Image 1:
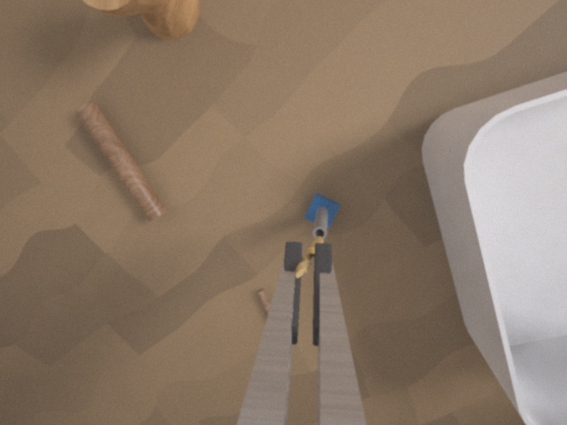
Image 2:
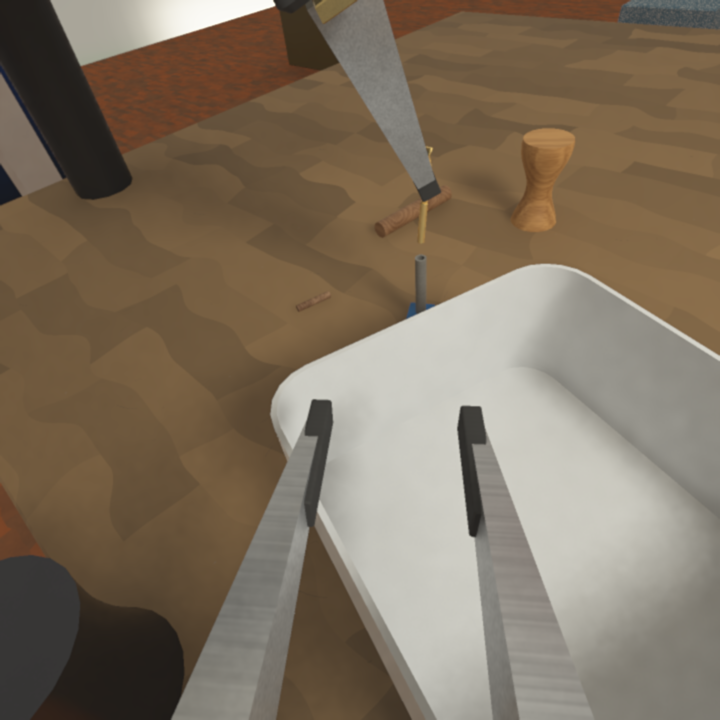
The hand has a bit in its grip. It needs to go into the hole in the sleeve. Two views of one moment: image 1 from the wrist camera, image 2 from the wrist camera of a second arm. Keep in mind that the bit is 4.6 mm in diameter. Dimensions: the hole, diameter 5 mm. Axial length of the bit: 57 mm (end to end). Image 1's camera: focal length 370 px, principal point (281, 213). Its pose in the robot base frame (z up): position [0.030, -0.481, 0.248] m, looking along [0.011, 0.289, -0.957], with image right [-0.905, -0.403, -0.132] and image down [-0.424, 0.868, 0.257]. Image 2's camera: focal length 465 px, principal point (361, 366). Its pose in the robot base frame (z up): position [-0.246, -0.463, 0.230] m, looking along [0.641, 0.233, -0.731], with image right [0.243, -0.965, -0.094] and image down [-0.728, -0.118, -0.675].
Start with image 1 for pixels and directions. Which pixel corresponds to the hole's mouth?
(319, 233)

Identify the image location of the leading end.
(319, 240)

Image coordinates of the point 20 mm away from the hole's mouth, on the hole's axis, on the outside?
(318, 245)

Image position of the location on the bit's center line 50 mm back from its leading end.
(303, 268)

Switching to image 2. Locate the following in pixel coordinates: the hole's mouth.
(420, 257)

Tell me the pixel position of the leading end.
(420, 242)

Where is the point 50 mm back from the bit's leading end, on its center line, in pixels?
(427, 159)

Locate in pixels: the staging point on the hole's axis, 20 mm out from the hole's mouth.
(420, 230)

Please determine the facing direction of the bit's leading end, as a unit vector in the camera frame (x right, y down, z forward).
[0.00, 0.76, 0.65]

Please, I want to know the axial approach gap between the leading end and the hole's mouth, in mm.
11.7 mm

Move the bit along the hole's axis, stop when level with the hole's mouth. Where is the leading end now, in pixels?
(420, 258)

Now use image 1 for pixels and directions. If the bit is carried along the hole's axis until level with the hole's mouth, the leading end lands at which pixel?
(320, 233)

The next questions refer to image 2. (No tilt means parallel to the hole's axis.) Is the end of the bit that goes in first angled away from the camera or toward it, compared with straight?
toward

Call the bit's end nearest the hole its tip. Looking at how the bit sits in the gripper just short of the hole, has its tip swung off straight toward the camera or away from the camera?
Its tip has swung 7° toward the camera.

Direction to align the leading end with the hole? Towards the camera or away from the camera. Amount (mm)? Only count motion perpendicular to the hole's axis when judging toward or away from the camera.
Away, 0.2 mm

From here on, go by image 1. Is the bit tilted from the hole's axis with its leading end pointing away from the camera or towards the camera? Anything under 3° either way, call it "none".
Away

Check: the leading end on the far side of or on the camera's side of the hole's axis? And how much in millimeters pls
0.0 mm
